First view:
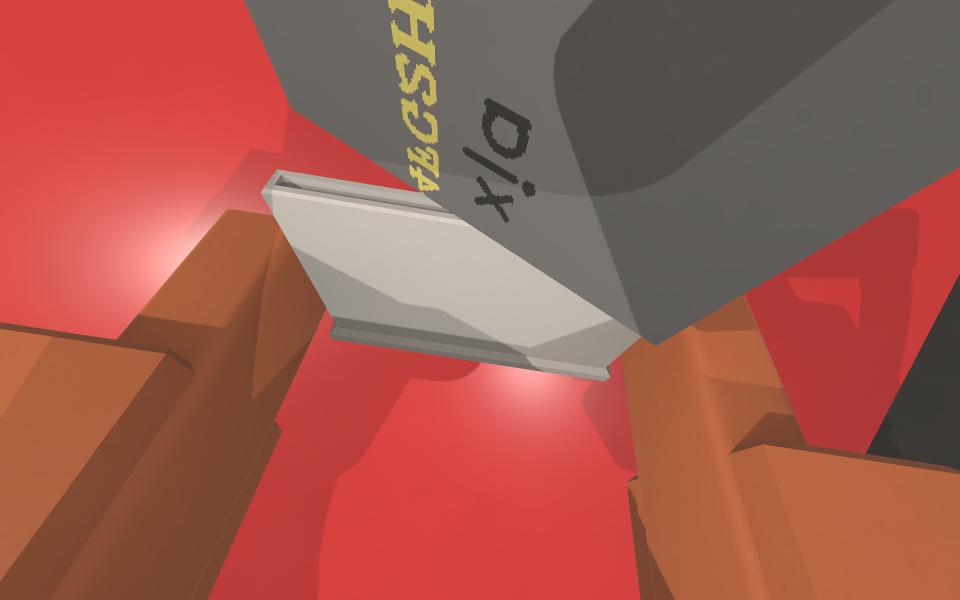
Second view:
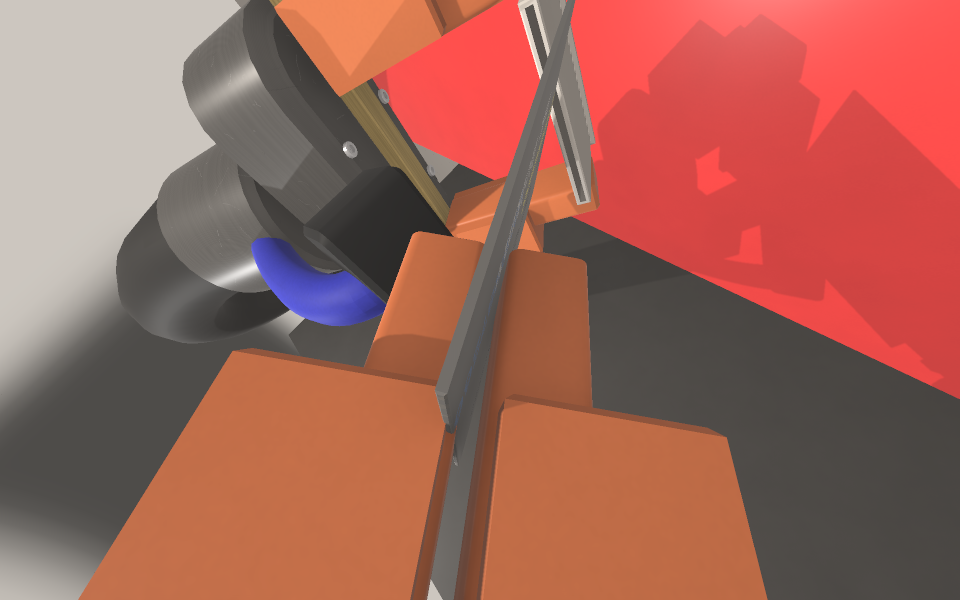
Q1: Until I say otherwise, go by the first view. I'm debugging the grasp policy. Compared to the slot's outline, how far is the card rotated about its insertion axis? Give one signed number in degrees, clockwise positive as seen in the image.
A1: 29°

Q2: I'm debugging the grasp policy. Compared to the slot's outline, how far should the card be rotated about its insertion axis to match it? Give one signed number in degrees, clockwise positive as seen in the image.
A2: -29°

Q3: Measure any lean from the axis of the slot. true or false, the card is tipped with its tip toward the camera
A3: false

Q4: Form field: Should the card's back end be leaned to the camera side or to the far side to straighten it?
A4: The back end should be leaned 5° to the far side.

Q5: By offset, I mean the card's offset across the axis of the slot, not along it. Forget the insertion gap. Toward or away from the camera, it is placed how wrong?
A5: Too much toward the camera

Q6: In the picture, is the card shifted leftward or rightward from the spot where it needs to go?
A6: It's shifted leftward.

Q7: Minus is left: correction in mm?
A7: 6 mm

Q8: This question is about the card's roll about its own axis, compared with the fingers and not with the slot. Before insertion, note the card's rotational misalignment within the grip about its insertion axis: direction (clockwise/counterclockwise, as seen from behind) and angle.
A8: Counterclockwise, 2°
